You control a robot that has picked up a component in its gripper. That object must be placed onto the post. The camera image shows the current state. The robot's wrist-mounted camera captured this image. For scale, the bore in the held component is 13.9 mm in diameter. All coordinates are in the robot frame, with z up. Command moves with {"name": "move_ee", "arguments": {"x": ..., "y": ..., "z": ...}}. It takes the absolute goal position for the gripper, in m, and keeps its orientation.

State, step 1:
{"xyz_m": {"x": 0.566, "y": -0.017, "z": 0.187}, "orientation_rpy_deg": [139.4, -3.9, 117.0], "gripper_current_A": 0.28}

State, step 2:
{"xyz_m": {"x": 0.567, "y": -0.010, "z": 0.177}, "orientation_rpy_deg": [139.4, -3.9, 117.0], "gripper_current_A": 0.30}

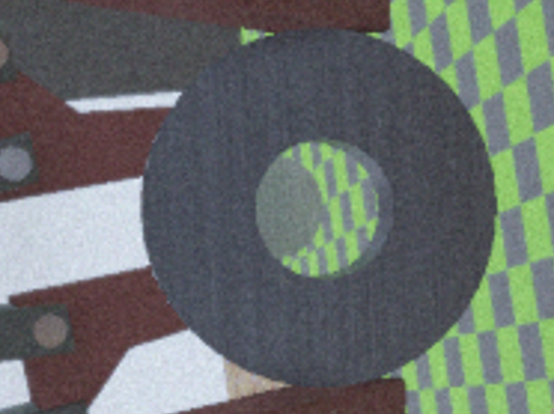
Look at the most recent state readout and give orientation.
[139.4, -3.9, 117.0]

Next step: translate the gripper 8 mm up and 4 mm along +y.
{"name": "move_ee", "arguments": {"x": 0.567, "y": -0.006, "z": 0.185}}
